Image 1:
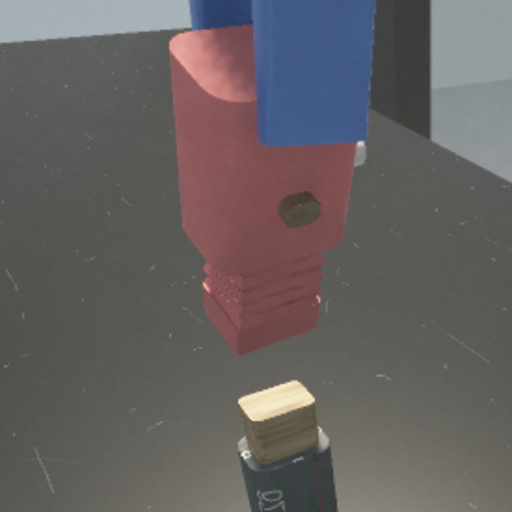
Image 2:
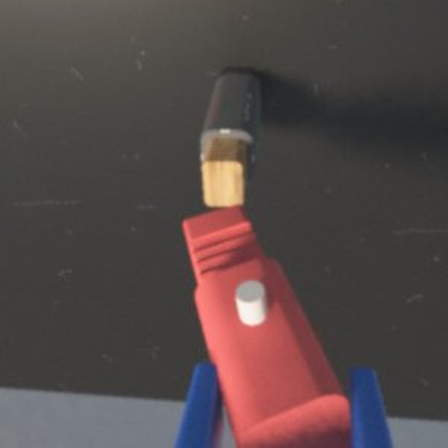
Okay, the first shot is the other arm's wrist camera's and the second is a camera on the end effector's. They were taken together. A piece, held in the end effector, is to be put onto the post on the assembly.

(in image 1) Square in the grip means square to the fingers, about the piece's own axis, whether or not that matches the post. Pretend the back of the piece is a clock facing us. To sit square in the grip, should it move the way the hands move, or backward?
It should move the way the hands move, 7°.

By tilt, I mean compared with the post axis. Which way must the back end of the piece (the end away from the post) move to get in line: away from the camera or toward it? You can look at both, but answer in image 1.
Away from the camera

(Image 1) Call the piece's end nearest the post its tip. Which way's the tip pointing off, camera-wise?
Away from the camera.

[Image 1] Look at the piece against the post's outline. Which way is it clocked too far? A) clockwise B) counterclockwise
B

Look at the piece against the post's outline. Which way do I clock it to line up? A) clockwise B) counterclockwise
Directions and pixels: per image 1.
A

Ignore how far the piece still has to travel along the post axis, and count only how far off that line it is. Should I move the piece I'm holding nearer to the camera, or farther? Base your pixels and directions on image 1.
I should move it farther.

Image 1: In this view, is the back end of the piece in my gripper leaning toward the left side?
No

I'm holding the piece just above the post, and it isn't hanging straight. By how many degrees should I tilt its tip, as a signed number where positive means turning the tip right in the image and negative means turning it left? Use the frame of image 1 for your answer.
8°

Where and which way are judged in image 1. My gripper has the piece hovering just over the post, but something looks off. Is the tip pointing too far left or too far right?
Too far left.
